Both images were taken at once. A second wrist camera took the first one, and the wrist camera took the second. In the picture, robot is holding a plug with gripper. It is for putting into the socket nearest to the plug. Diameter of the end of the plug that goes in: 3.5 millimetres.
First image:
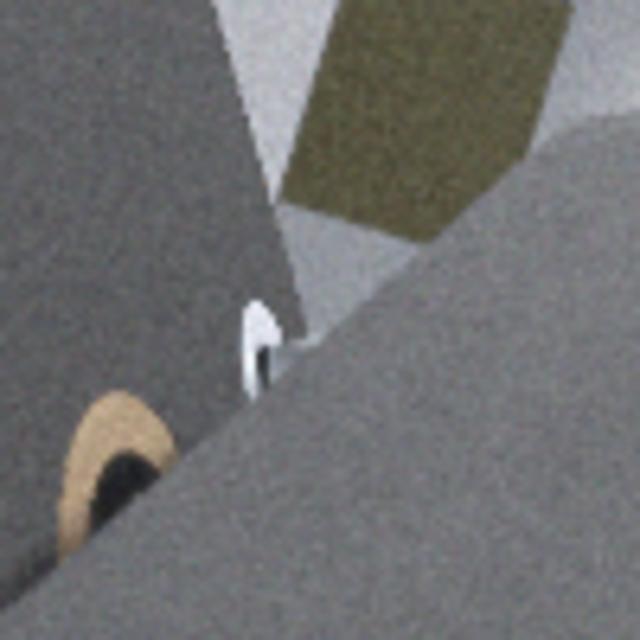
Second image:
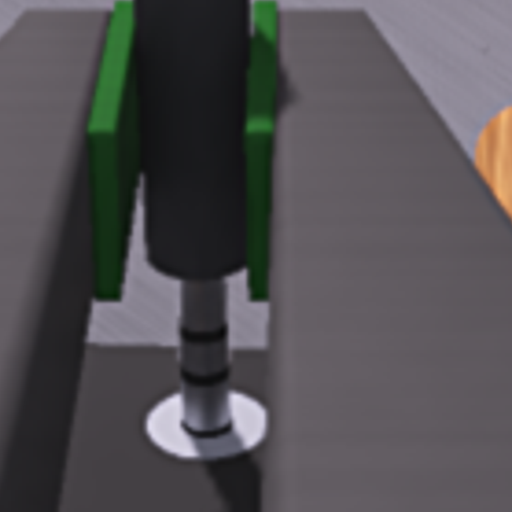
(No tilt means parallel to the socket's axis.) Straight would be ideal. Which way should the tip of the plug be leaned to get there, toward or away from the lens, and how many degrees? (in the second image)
Toward the lens, 2°
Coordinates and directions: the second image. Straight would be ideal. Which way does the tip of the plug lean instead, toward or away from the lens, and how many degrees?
Away from the lens, 2°
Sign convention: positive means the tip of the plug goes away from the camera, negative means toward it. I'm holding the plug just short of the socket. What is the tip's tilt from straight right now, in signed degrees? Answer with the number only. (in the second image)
2
